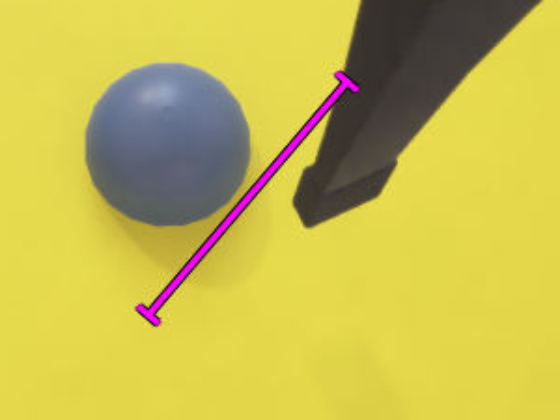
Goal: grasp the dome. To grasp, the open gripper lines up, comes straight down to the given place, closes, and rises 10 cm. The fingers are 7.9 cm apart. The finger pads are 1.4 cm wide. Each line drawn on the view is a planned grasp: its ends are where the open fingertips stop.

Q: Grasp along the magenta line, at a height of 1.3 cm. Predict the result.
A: The fingers miss it, and close on air.
